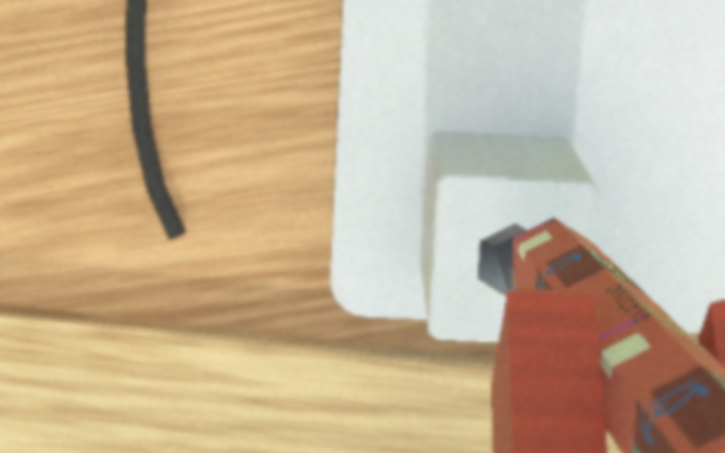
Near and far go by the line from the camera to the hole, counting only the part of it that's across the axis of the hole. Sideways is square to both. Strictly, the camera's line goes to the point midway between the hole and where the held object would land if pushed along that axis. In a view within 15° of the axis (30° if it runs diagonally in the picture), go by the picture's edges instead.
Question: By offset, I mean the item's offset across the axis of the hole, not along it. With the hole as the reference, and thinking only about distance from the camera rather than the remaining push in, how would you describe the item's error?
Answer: Closer to the camera than the target
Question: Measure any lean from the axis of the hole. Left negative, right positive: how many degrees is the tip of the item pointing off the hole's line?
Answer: -4°
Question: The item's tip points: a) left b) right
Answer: a
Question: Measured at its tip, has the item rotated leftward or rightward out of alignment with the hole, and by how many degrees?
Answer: Leftward, 4°
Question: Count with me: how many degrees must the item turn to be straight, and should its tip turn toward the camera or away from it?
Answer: 6 degrees, toward the camera.
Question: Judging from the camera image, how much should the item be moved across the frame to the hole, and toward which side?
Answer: 4.7 mm toward the left
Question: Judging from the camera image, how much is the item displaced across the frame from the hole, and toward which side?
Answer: 4.7 mm toward the right
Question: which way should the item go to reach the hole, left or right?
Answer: left
